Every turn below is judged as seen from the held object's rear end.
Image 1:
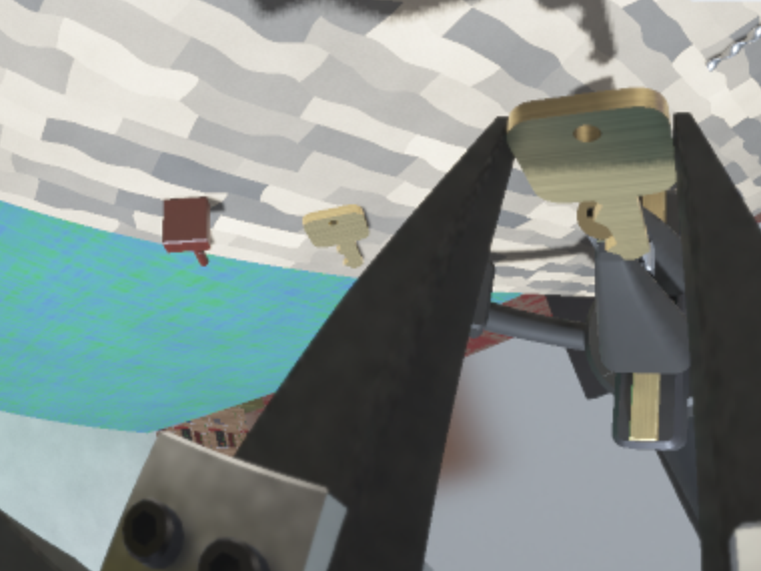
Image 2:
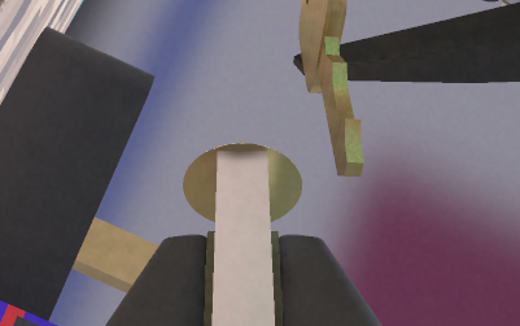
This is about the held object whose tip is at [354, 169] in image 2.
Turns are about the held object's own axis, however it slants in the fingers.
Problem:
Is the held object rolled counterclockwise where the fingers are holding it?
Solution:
yes
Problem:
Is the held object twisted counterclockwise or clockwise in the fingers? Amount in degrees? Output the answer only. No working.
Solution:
counterclockwise, 3 deg
